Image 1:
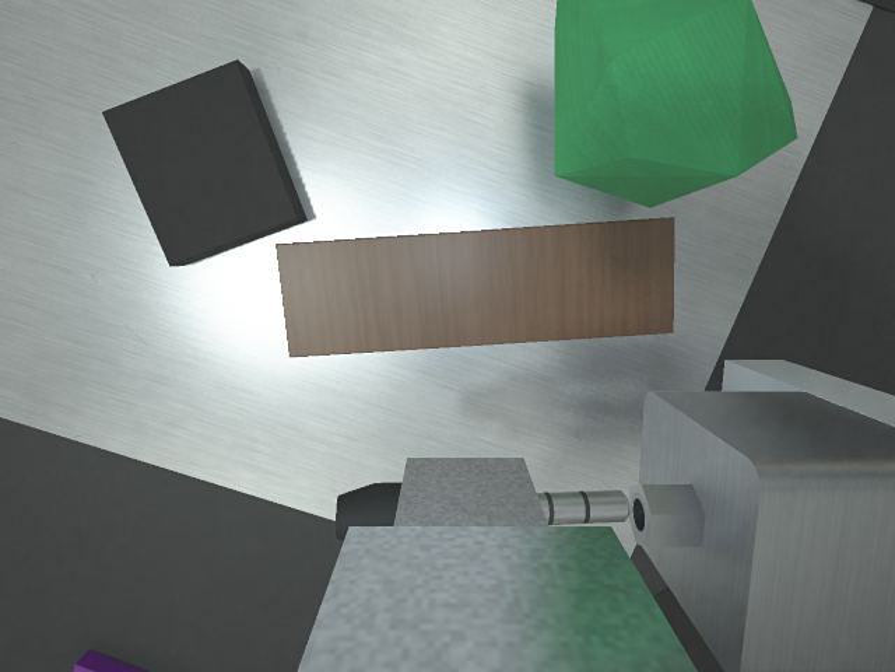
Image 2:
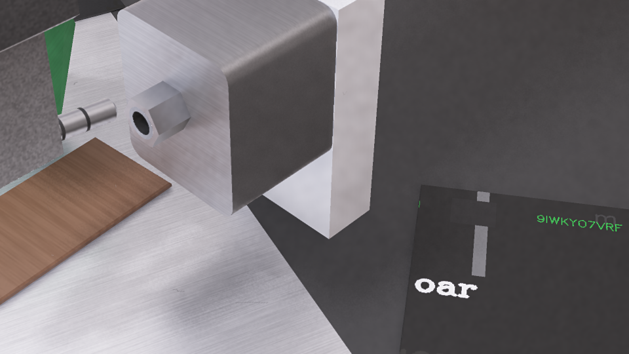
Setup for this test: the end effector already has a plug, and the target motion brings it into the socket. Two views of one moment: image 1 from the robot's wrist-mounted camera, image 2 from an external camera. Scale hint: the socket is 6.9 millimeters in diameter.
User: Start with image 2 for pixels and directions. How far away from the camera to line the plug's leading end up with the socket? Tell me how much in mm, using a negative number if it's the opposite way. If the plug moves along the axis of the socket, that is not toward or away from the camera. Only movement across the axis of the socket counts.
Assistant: -0.2
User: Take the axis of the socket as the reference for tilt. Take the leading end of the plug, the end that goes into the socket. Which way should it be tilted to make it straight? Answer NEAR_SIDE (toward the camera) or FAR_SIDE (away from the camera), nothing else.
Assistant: NEAR_SIDE
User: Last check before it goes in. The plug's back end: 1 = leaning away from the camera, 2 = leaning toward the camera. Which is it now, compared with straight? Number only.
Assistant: 2
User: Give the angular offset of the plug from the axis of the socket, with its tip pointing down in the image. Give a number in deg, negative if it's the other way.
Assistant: +7
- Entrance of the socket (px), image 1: (638, 514)
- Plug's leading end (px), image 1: (624, 505)
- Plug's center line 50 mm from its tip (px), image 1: (382, 514)
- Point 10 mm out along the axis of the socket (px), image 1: (593, 514)
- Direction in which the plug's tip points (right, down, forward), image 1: [0.99, 0.01, 0.14]
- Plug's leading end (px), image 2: (112, 108)
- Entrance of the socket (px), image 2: (141, 123)
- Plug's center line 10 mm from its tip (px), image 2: (80, 120)
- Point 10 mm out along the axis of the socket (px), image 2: (111, 140)
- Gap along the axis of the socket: 5.1 mm
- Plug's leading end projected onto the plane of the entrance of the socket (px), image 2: (127, 100)
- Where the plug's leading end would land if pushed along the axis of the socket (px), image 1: (649, 505)
